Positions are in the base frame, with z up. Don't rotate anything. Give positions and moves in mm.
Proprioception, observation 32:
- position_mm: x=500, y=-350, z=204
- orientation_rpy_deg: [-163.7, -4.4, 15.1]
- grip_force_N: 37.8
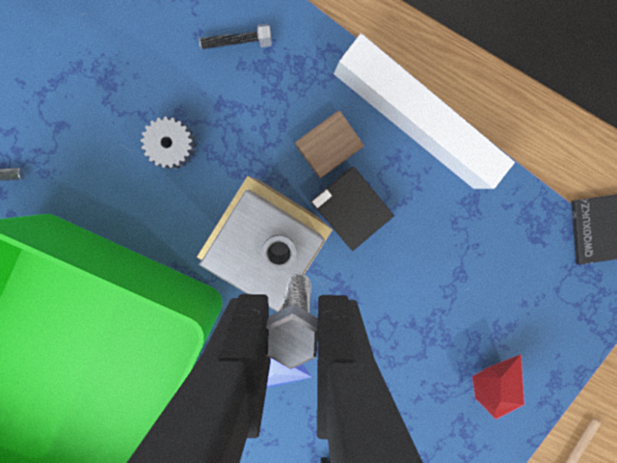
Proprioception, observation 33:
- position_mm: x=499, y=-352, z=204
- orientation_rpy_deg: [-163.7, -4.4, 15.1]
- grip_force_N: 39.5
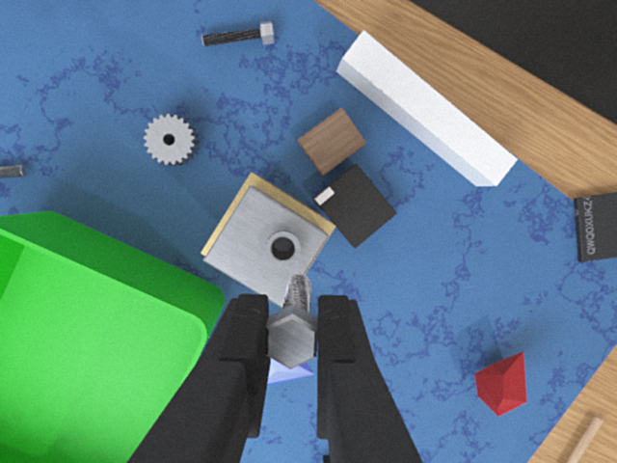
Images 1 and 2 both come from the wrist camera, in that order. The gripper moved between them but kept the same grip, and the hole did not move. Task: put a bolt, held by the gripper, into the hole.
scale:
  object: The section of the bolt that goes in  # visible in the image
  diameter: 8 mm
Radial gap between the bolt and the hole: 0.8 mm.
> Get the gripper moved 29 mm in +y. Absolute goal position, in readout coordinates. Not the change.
x=499, y=-323, z=204
